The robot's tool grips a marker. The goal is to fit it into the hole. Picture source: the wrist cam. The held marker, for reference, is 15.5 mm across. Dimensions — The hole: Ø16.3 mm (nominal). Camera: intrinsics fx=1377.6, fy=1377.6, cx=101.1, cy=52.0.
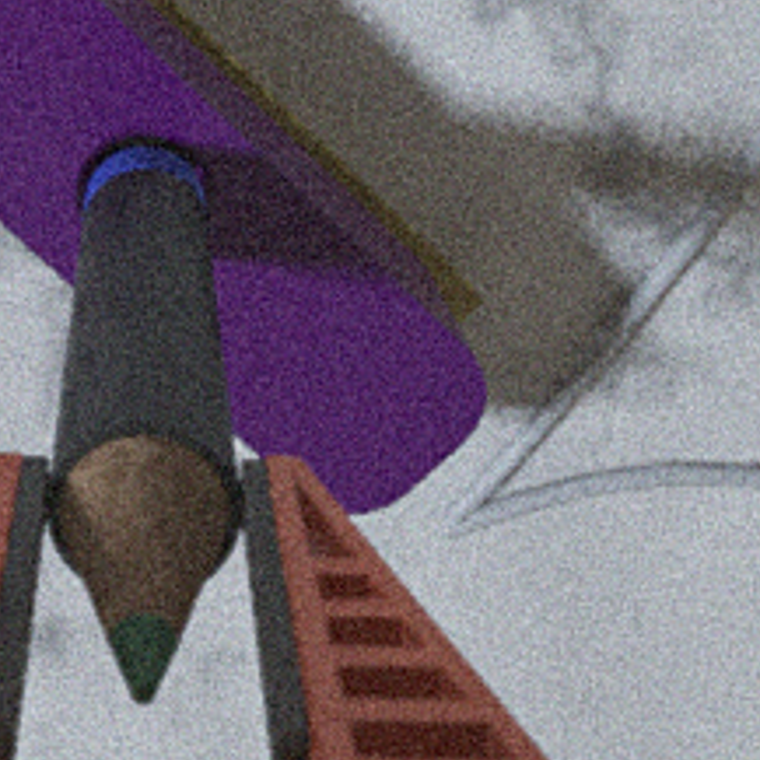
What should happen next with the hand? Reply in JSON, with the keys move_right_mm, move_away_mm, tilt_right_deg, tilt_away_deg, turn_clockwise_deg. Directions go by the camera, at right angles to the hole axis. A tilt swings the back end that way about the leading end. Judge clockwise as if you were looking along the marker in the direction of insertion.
{"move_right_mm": 0.1, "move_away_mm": 0.1, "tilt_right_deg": 0, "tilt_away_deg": 0, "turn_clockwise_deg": 0}

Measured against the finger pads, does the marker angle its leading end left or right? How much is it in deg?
0 deg

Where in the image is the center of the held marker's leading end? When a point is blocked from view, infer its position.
(144, 201)

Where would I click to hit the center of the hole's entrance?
(145, 196)

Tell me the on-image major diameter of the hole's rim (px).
122

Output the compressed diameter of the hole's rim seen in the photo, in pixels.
116

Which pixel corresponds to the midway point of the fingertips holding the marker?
(143, 476)

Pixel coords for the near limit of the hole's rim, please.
(145, 137)

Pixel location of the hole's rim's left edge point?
(84, 195)

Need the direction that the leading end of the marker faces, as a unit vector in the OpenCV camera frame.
[0.03, -0.23, 0.97]

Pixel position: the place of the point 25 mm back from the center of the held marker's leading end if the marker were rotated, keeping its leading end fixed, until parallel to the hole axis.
(144, 273)

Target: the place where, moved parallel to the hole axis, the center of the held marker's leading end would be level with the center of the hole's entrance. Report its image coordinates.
(144, 195)
